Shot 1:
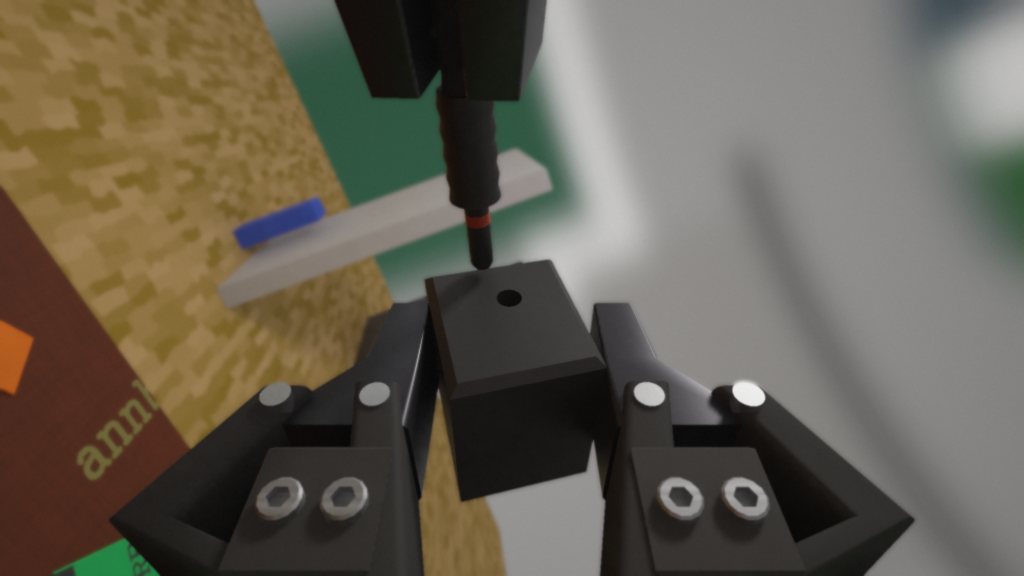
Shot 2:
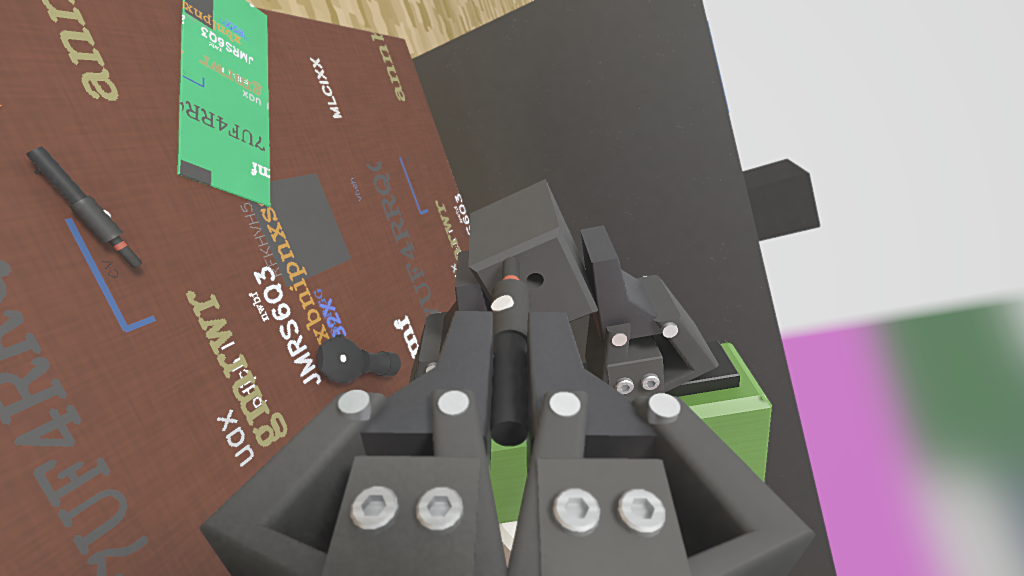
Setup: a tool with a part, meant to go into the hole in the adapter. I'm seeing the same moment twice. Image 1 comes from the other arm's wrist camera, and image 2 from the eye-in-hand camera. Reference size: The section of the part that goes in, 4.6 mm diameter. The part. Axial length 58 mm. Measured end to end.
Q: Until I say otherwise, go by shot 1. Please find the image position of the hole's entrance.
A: [509, 298]
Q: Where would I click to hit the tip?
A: [482, 264]
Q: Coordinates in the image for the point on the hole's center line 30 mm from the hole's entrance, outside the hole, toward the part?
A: [510, 151]
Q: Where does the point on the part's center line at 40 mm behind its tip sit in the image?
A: [459, 51]
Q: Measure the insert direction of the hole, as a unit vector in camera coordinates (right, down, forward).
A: [-0.01, 0.75, 0.66]
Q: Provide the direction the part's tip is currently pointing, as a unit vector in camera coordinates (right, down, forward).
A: [0.05, 0.76, 0.64]
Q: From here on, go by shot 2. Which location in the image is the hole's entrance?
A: [535, 280]
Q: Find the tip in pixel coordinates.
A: [511, 262]
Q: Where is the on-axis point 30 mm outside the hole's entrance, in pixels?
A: [547, 350]
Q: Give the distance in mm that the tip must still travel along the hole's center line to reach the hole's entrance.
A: 1.7 mm
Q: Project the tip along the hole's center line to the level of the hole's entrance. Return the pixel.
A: [510, 259]
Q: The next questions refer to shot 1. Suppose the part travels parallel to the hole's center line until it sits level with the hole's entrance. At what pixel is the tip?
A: [482, 271]
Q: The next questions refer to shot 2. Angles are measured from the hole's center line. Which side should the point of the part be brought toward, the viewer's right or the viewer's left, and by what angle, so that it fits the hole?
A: The viewer's left, 3°
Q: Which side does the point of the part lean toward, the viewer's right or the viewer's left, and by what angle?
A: The viewer's right, 3°
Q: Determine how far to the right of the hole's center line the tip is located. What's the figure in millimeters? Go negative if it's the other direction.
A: -5.7
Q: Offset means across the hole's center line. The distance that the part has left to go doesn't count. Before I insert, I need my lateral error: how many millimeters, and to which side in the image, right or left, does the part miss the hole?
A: 5.7 mm, left
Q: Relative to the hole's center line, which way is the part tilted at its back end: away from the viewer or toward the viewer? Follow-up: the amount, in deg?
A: toward, 1°
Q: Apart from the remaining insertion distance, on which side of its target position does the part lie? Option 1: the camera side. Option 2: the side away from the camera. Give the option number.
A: 1
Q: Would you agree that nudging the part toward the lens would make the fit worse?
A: Yes
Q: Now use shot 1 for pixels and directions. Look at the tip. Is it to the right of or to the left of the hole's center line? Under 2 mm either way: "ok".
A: left
